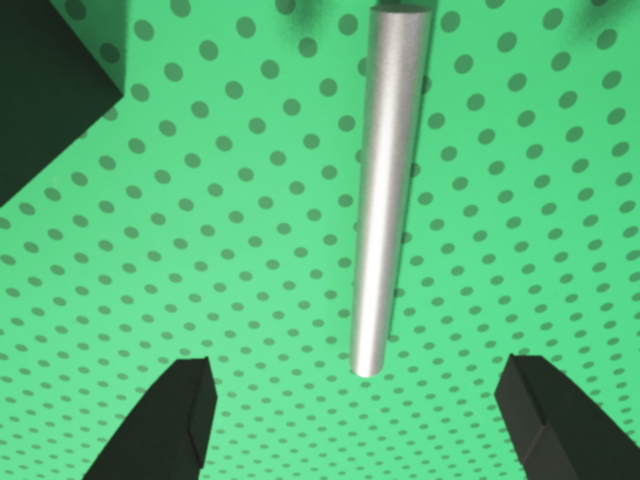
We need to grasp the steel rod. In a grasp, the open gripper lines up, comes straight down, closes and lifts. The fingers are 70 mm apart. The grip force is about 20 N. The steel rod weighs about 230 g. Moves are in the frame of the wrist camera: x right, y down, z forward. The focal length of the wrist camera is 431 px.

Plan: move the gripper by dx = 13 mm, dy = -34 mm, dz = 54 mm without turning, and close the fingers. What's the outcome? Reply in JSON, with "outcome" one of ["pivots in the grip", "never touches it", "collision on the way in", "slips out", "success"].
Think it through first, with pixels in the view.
Open fingertips: (284, 237) and (474, 236)
Their height above the table: 6 mm
Way in: clear.
The fingers overlap it by 10 mm from their tips.
Width at the pads: 15 mm
Once gripped, the pads press on it head-on.
Weight: about 230 g
Center of mass: (378, 233), 3 mm horizontally from the middle of where it's gripped
The pads can hold that.
Answer: {"outcome": "success"}
